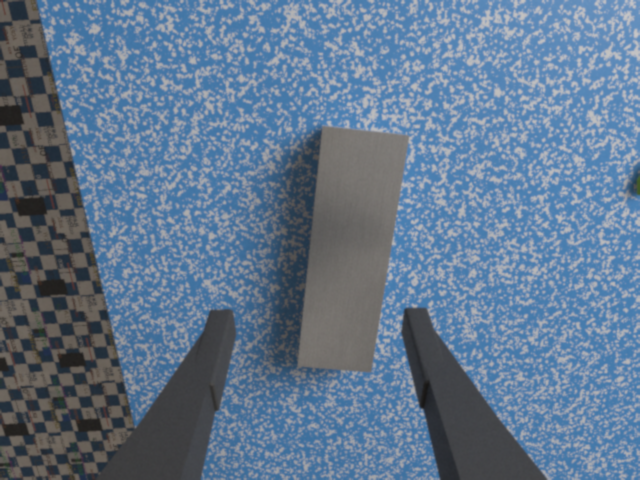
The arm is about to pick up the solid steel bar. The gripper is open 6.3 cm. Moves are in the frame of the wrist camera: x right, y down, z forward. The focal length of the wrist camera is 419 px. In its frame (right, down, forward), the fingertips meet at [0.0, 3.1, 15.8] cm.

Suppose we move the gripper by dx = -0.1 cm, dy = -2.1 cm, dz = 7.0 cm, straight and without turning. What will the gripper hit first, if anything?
The solid steel bar
